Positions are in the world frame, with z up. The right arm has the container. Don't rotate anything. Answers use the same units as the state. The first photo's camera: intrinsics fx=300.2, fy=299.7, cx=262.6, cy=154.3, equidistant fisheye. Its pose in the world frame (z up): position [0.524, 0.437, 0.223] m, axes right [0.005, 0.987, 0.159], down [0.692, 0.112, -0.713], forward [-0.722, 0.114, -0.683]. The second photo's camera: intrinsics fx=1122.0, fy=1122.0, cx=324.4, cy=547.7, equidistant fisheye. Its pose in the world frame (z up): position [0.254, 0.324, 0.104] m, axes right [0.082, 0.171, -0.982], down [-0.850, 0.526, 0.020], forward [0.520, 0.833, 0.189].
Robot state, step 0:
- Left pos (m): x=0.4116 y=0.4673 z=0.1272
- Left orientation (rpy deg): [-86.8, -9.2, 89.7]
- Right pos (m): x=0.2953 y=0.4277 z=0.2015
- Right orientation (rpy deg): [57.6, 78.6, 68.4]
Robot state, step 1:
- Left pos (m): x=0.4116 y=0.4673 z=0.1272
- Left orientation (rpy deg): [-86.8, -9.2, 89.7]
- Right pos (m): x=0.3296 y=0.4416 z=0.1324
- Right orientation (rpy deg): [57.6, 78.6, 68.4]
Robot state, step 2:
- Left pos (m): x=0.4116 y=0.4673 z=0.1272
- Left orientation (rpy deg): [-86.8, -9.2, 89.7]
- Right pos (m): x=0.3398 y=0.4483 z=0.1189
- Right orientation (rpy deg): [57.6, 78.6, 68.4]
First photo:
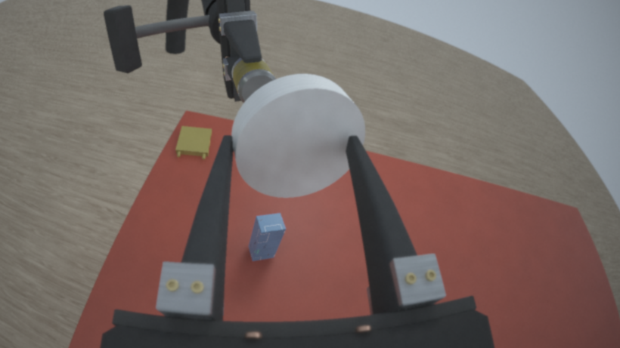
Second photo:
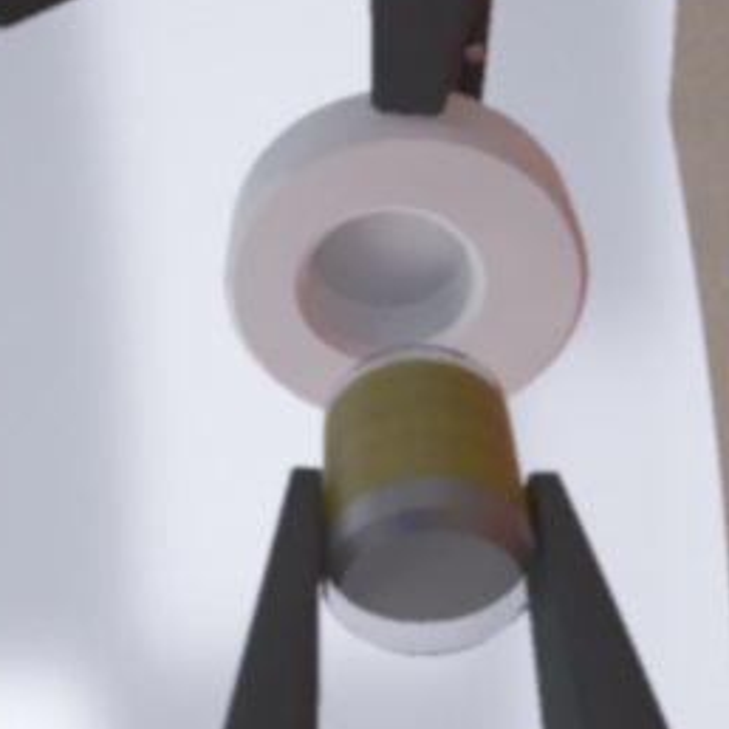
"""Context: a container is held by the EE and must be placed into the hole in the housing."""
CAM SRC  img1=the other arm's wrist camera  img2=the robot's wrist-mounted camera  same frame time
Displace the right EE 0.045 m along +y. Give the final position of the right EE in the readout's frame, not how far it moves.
x=0.3398 y=0.4933 z=0.1189
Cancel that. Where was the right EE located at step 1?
x=0.3296 y=0.4416 z=0.1324
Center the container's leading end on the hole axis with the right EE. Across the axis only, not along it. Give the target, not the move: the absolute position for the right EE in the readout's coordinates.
x=0.3379 y=0.4567 z=0.1219
